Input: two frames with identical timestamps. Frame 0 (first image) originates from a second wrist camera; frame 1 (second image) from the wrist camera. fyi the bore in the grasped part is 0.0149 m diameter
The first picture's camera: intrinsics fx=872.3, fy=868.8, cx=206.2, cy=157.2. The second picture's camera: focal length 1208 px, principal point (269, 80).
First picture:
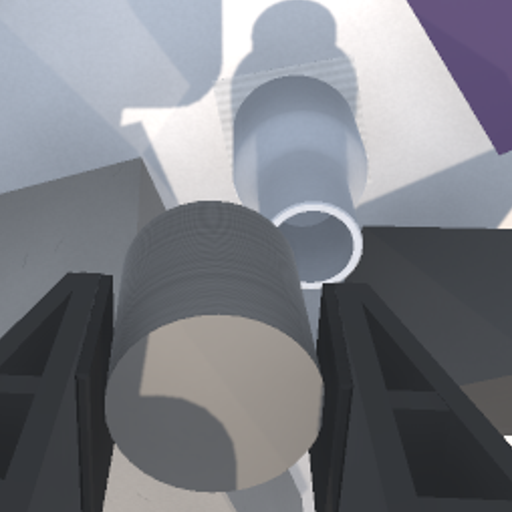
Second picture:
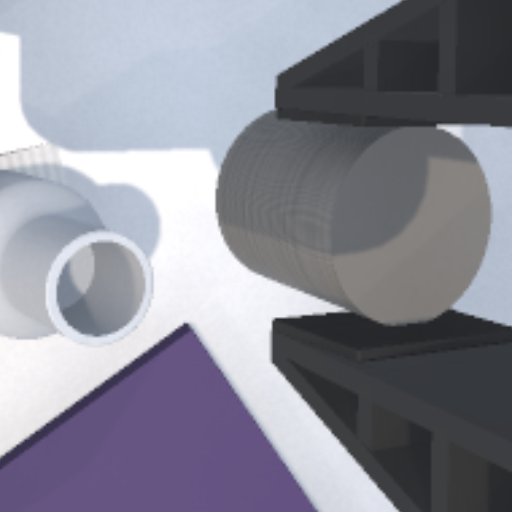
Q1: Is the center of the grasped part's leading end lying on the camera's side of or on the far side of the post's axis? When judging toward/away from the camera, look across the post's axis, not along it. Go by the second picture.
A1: Far side
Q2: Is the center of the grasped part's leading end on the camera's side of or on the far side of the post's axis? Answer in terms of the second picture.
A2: Far side
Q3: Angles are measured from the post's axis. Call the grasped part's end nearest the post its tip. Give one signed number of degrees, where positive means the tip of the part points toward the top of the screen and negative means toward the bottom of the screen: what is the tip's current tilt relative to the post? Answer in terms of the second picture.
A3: 2
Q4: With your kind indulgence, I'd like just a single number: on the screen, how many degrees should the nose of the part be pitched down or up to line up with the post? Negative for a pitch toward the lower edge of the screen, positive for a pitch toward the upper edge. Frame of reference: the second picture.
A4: -2°
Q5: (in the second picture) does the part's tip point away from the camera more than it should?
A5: no
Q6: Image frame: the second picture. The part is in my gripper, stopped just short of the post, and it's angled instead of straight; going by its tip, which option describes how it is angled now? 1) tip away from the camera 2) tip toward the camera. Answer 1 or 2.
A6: 2
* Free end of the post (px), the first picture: (311, 247)
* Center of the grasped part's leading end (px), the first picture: (209, 277)
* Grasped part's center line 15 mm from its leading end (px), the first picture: (213, 364)
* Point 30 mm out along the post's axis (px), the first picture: (334, 391)
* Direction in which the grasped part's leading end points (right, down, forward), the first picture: [-0.02, -0.39, 0.92]
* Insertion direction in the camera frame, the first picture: [0.03, -0.41, 0.91]
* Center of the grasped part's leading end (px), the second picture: (290, 192)
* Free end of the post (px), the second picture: (101, 288)
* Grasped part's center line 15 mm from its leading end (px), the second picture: (375, 215)
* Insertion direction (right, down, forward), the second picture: [-0.51, -0.02, 0.86]
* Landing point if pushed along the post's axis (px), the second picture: (183, 172)
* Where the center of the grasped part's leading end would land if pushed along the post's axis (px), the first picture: (214, 174)
